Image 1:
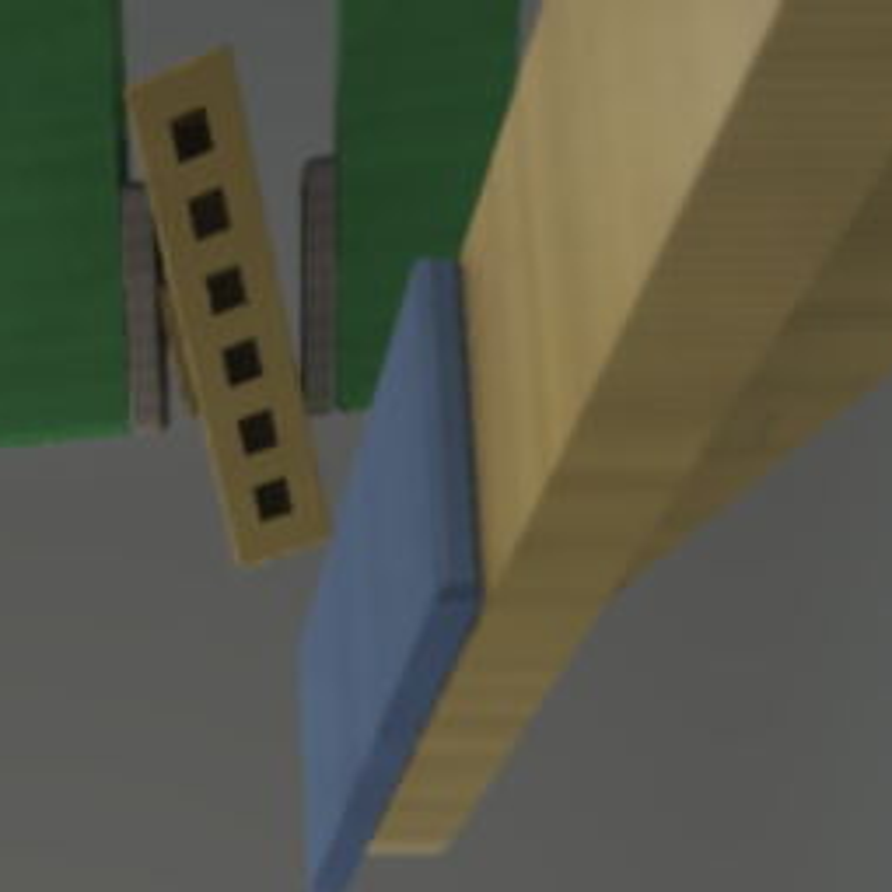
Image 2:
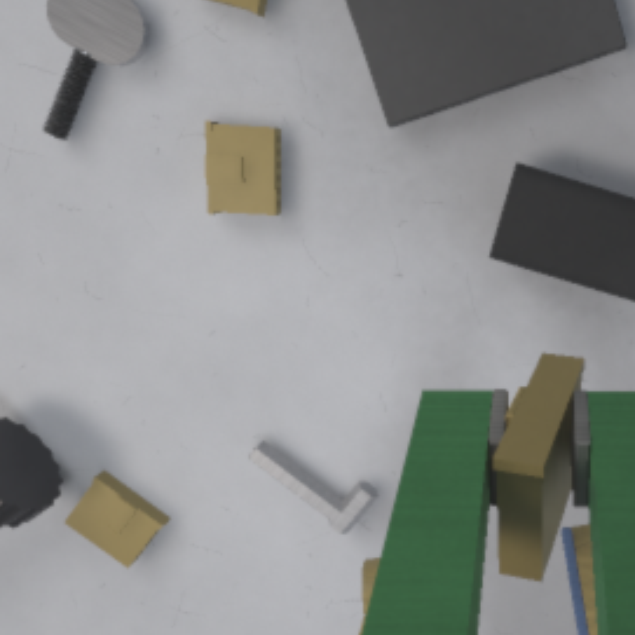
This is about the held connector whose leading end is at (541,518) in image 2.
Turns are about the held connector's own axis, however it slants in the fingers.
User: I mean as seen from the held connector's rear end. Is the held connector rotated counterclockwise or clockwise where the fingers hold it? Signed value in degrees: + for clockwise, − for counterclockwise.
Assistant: 13
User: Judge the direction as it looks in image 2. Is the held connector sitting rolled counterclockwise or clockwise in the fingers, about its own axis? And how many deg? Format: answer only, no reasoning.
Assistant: clockwise, 13 degrees
